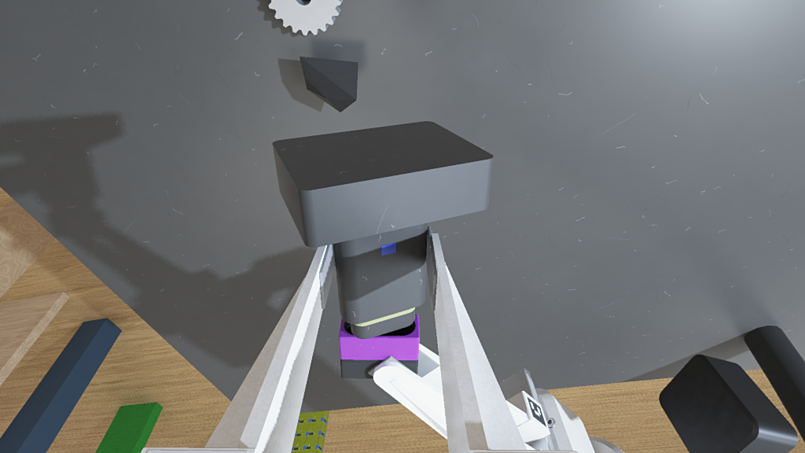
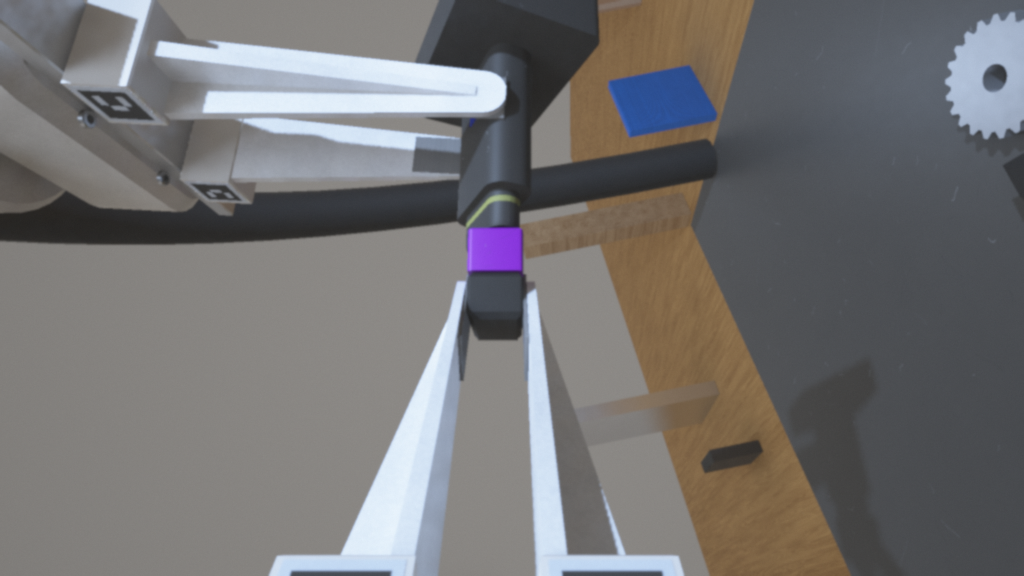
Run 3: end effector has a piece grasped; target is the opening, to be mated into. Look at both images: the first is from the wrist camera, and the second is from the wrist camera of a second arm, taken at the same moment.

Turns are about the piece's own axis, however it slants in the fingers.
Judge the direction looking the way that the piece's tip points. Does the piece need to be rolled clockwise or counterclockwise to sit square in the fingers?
Clockwise
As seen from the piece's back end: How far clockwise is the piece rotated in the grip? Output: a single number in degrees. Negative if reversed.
-24
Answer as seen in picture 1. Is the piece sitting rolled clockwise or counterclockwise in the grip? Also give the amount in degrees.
24 deg counterclockwise
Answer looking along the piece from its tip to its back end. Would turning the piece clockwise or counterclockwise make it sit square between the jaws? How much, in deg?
24 deg counterclockwise
